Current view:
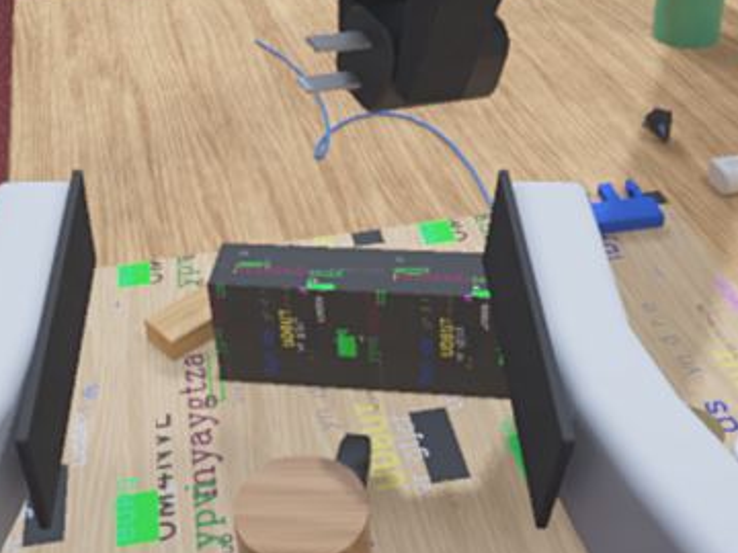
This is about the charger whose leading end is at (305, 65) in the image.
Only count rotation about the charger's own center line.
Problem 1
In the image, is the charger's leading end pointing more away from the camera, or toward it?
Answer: toward

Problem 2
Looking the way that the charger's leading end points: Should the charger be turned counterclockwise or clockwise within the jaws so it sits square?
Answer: clockwise
